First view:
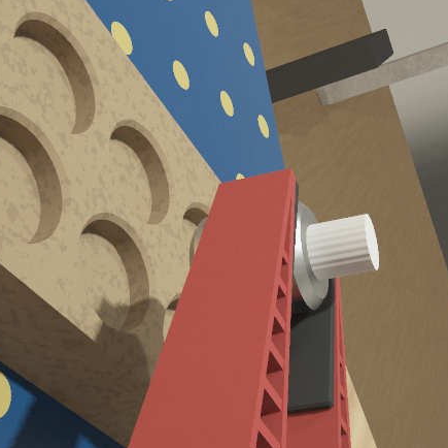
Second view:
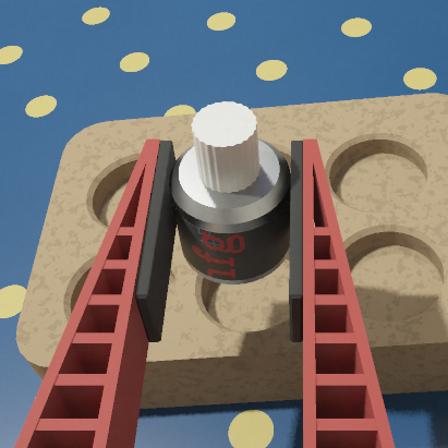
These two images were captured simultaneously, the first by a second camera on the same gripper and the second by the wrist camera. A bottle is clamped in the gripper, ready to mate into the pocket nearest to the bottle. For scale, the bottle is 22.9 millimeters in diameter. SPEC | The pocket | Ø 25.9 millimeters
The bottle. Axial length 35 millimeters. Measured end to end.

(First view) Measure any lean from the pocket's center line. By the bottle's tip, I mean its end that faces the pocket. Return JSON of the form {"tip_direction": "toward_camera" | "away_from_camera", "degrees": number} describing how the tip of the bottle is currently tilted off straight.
{"tip_direction": "toward_camera", "degrees": 4.1}
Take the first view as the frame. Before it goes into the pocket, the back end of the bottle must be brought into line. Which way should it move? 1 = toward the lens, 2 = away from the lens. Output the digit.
1
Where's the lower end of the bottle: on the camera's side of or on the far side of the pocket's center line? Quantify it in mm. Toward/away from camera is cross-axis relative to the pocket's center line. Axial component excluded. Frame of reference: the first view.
Camera's side, 4.4 mm
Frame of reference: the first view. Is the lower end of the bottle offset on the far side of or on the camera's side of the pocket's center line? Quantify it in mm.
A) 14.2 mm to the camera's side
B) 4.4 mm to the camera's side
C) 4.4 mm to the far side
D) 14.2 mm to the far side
B
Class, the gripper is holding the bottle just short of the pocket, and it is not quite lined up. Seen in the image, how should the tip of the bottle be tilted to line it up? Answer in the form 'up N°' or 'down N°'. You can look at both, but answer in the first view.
down 4.4°
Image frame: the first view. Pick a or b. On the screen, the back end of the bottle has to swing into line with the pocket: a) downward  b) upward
b
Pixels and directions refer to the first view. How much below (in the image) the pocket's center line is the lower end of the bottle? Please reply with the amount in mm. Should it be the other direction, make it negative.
5.0
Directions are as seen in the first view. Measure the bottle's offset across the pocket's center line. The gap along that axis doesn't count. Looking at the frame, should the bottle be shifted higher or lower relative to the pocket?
Higher
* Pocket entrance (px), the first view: (120, 273)
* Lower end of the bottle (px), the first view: (209, 272)
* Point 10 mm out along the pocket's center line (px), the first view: (158, 262)
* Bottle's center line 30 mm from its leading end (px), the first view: (346, 246)
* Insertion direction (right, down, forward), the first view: [-0.93, 0.24, 0.28]
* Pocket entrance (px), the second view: (253, 281)
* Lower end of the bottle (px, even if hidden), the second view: (237, 244)
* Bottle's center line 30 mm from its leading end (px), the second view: (226, 144)
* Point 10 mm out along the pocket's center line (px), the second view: (246, 256)
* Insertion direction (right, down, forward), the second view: [0.10, 0.65, 0.75]
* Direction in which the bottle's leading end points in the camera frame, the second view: [0.00, 0.65, 0.76]
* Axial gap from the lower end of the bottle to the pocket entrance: 23.6 mm
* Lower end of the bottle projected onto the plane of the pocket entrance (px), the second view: (254, 305)
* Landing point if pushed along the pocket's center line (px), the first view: (115, 298)
